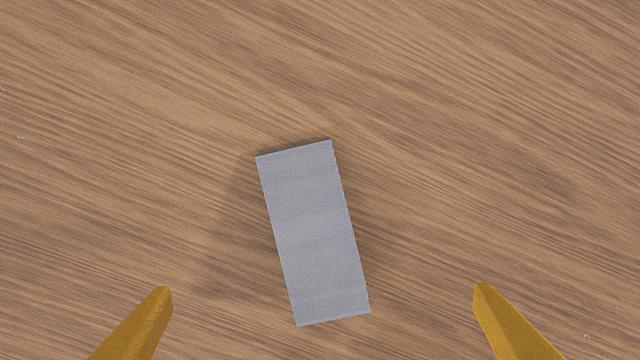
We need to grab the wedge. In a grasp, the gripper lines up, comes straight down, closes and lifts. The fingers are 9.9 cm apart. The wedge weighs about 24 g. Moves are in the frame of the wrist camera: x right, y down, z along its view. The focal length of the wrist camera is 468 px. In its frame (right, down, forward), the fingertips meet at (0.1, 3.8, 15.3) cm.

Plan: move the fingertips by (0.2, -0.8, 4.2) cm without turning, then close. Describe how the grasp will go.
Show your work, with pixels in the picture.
Open fingertips: (208, 253) and (445, 250)
Their height above the table: 0.7 cm
Way in: clear.
The fingers overlap it by 1.1 cm from their tips.
Width at the pads: 3.3 cm
Once gripped, the pads press on it about 10° from head-on.
Weight: about 24 g
Center of mass: (318, 248), 0.2 cm horizontally from the middle of where it's gripped
The pads can hold that.
Answer: It's held firmly, and lifts cleanly.
